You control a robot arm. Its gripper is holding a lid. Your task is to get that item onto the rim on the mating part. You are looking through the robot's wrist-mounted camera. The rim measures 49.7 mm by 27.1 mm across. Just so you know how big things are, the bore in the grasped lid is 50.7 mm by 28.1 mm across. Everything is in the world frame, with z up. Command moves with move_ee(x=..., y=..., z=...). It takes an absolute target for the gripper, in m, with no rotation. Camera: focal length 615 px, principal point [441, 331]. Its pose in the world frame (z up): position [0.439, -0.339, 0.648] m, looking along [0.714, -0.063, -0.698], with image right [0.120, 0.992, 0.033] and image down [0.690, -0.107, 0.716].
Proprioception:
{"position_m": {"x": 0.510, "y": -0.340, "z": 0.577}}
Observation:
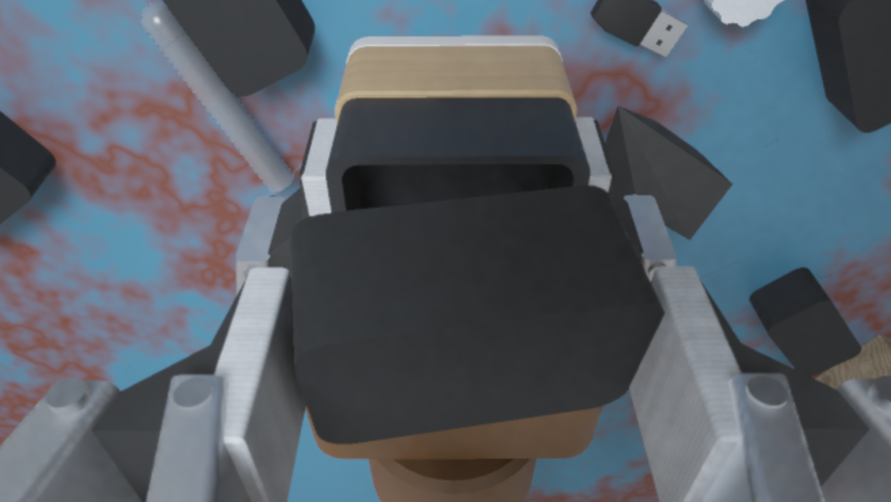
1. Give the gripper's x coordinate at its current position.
0.510 m
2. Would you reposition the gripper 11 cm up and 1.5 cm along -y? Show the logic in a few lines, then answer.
Now at {"x": 0.510, "y": -0.340, "z": 0.577}
Move by {"x": 0.000, "y": -0.015, "z": 0.110}
x: 0.510 + 0.000 = 0.510
y: -0.340 - 0.015 = -0.355
z: 0.577 + 0.110 = 0.687
=> move_ee(x=0.510, y=-0.355, z=0.687)
